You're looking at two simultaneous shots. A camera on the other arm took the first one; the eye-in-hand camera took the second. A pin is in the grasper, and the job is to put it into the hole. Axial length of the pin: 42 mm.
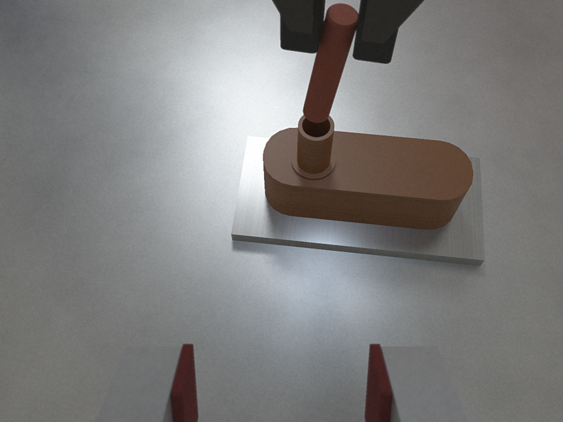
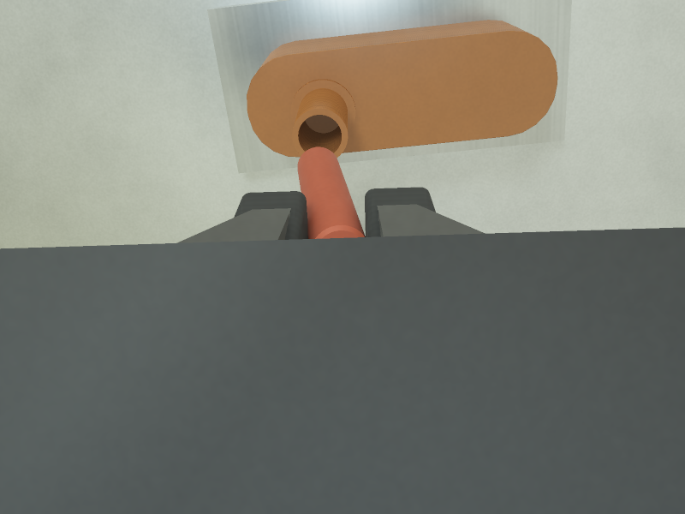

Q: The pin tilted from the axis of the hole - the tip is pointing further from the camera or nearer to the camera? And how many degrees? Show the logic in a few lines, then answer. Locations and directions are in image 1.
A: If it were straight, the pin would be seen about 37° from end-on
It's seen about 37° from end-on
Its back end leans 37 - 37 = 0°
=> 0°
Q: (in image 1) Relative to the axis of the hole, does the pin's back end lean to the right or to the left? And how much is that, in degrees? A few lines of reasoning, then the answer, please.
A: Tip at (315, 112)
30 mm back along its center line: (334, 47)
If it were straight, that would be at (320, 45)
The difference has a component of 13.2 px to the right
At about 3.69 px/mm, that's 13.2 / 3.69 = 3.6 mm
Its back end leans asin(3.6 / 30) = 7° that way, so its tip points to the left
=> 7° right
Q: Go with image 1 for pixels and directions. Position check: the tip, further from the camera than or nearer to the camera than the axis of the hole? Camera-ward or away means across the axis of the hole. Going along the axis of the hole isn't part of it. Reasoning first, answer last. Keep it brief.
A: Image 1: tip at (315, 112), hole at (316, 125)
Image 2: tip at (318, 166), hole at (320, 136)
Let g be the gap along the axis, d the offset away from image 1's camera, and s the offset to the right in image 1
s ≈ -0.5 mm
In image 1 it looks 4.0 mm out along the axis: 0.58 g + 0.81 d = 4.0
In image 2 it looks 6.1 mm out along the axis: 0.27 g - 0.92 d - 0.27 s = 6.1
Solving: g = 11.3 mm, d = -3.2 mm
=> Nearer
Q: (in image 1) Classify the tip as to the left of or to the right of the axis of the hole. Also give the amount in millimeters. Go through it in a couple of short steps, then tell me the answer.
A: Tip at (315, 112), hole at (316, 125)
Gap along the axis ≈ 11.2 mm
Pushed straight in, it lands at (314, 133)
Its miss has a component of 1.4 px to the left
Scale that way ≈ 2.99 px/mm
Offset = 1.4 / 2.99 = 0.5 mm
=> 0.5 mm left
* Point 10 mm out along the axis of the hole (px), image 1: (317, 107)
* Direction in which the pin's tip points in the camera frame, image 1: [-0.11, 0.44, 0.89]
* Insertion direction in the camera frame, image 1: [0.01, 0.46, 0.89]
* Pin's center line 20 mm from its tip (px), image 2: (326, 200)
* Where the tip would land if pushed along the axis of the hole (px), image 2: (320, 150)
